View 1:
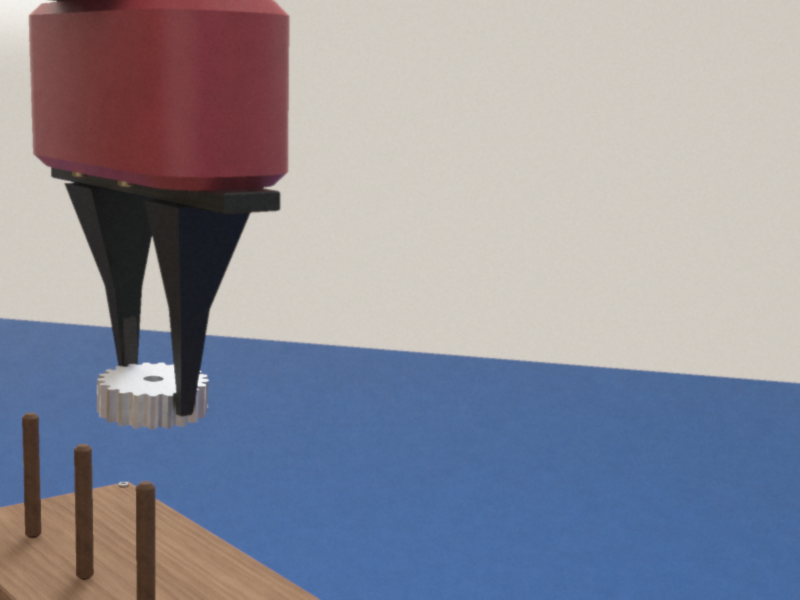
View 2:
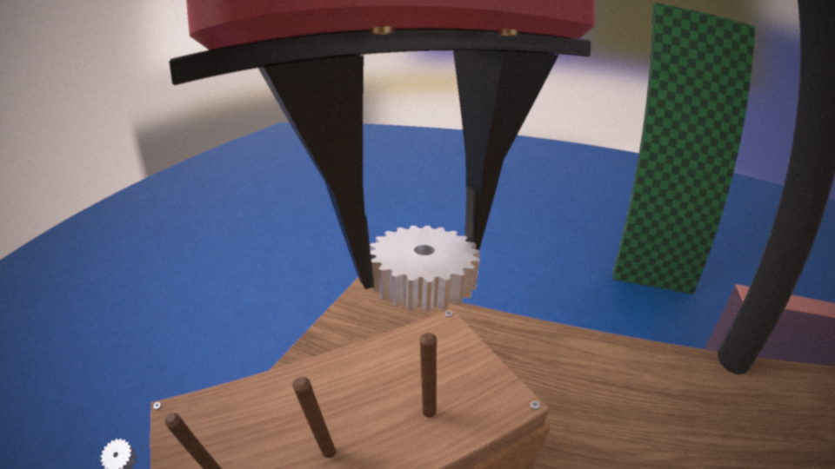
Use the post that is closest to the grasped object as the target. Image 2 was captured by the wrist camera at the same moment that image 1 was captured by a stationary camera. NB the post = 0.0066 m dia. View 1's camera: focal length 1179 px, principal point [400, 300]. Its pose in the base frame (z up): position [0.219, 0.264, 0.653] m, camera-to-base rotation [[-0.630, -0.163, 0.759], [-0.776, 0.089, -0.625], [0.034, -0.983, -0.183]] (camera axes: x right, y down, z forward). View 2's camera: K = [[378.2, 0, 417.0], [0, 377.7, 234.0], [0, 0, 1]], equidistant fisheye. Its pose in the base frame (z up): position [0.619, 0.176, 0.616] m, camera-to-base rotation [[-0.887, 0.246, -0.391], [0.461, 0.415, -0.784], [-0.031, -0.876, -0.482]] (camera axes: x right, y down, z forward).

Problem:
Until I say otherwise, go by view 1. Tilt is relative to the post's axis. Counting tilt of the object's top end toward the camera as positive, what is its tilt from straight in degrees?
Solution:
3°
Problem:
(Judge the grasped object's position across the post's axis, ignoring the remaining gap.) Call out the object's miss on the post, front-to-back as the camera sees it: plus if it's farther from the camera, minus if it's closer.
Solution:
+1 mm
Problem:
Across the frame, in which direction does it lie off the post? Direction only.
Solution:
right
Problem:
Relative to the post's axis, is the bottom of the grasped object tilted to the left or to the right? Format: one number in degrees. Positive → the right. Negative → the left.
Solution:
-1
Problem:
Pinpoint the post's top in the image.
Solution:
[145, 482]
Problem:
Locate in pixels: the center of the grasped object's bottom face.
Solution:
[152, 410]
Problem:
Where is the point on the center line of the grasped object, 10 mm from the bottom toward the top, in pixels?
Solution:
[153, 382]
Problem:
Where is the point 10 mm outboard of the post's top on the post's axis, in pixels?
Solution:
[145, 454]
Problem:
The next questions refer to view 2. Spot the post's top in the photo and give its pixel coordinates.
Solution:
[428, 336]
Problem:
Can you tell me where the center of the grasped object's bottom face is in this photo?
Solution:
[423, 278]
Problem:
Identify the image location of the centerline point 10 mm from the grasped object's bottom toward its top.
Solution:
[424, 253]
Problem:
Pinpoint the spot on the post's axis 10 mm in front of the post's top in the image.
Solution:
[427, 316]
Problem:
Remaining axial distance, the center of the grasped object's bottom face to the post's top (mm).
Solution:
25 mm
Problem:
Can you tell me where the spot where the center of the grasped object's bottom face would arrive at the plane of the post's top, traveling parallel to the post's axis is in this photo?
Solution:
[424, 331]
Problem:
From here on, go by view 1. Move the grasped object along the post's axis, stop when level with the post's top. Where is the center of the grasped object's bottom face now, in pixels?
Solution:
[153, 481]
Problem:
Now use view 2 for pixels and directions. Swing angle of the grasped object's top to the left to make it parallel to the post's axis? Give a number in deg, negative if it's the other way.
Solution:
3
